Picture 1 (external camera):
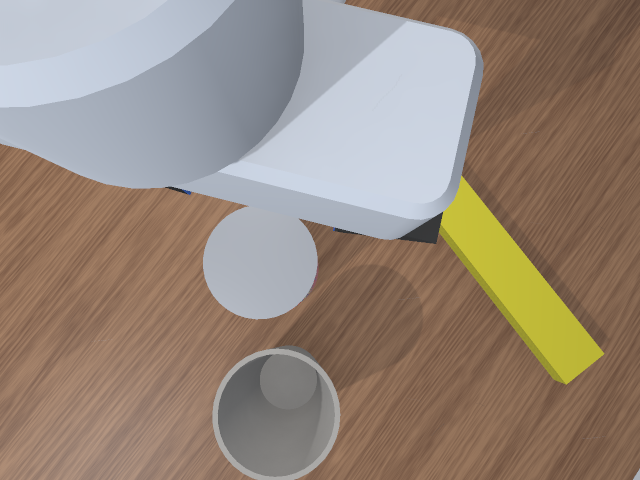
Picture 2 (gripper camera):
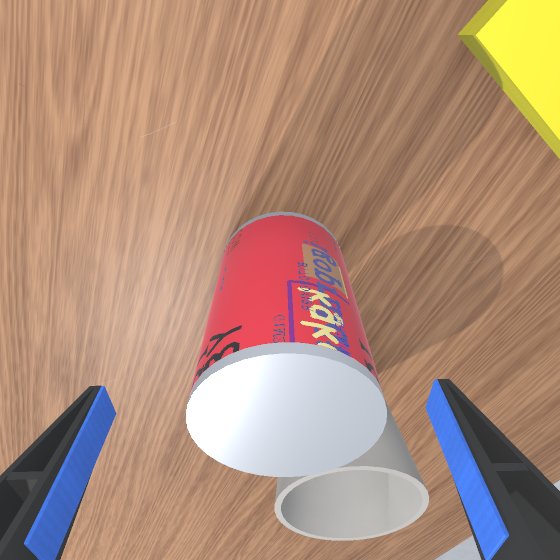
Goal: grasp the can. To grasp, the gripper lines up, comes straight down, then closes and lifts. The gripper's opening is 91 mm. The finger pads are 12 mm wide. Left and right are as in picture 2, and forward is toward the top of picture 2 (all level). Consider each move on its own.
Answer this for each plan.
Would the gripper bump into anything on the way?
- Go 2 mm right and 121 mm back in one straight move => No
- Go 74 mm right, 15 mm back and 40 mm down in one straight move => Yes
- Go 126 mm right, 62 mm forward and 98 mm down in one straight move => No
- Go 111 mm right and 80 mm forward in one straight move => No
